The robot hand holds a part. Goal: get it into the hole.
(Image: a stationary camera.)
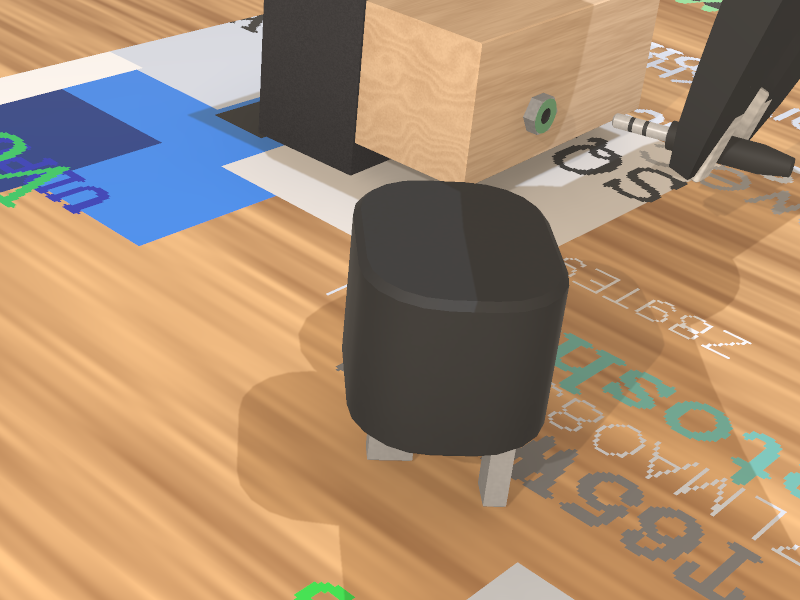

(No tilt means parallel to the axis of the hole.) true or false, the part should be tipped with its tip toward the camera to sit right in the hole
false
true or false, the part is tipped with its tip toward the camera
true
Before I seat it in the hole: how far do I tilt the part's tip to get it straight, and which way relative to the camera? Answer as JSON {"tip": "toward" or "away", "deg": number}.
{"tip": "away", "deg": 9}
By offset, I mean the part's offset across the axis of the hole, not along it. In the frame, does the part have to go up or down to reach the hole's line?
It has to go down in the frame.
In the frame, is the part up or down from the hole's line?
It's up from the line in the frame.
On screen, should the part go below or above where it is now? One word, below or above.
below
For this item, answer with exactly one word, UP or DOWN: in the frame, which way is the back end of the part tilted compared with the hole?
UP
